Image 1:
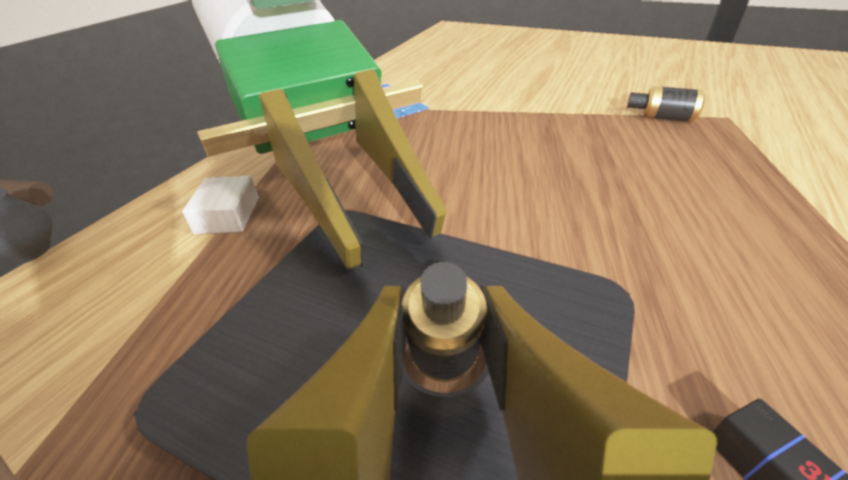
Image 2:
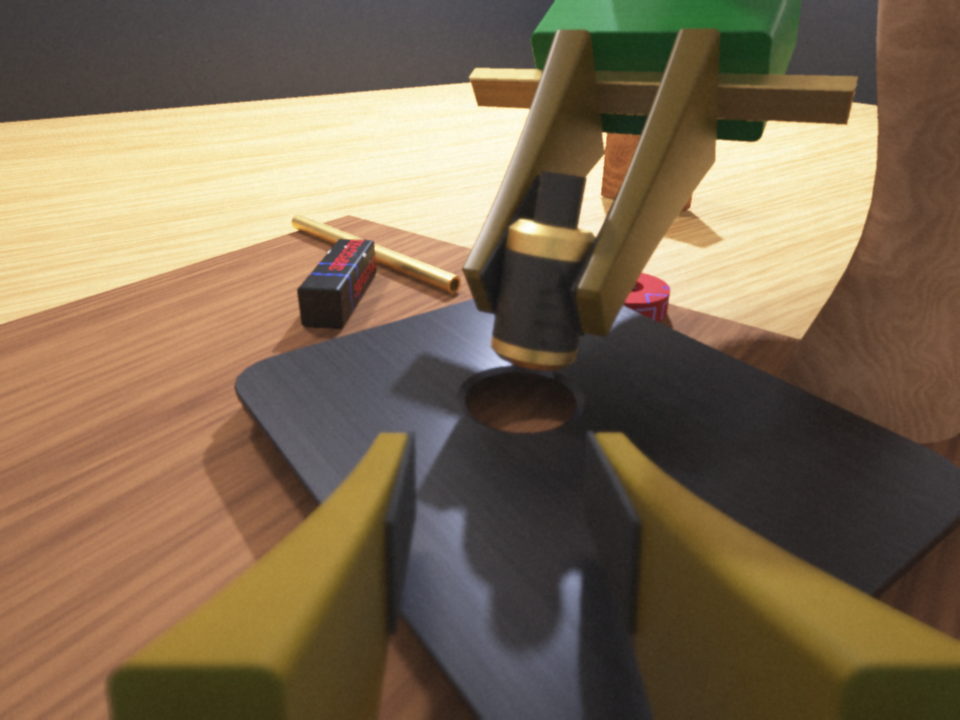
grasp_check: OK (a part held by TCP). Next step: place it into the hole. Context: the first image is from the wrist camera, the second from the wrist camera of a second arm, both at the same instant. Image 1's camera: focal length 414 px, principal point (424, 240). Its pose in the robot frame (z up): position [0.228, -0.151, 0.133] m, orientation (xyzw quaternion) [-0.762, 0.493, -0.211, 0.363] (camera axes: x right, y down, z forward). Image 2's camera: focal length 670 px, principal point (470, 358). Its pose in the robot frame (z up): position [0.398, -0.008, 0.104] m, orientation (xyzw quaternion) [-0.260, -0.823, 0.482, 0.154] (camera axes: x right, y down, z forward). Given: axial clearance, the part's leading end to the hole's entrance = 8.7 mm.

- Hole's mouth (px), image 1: (444, 352)
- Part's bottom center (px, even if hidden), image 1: (444, 348)
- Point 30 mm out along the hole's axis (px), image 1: (444, 292)
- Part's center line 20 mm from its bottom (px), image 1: (443, 325)
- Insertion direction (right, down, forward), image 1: [0.04, 0.76, 0.65]
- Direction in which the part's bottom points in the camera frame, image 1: [0.04, 0.55, 0.83]
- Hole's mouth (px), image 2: (520, 396)
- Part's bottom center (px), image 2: (531, 359)
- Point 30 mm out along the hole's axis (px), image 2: (525, 288)
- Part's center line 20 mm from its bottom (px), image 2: (545, 281)
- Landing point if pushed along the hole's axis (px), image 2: (529, 388)
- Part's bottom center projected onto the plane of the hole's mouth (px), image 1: (444, 364)
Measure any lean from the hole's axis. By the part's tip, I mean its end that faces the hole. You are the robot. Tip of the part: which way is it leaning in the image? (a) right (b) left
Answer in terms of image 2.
b
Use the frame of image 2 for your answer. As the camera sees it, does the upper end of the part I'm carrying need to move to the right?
No
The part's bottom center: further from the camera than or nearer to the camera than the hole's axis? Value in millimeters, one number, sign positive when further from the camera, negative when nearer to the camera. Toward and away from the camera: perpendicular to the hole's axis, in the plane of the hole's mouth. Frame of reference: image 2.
4.1
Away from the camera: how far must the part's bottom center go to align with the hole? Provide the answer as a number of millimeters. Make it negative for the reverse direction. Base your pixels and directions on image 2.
-4.1
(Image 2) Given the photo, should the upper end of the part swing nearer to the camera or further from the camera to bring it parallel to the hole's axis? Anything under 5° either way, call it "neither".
Nearer
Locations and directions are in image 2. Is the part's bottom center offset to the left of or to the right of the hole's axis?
Right
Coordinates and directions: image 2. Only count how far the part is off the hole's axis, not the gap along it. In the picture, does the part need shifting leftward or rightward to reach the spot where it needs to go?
It needs shifting leftward.
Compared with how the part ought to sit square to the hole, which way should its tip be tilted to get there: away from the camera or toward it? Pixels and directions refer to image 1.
Toward it
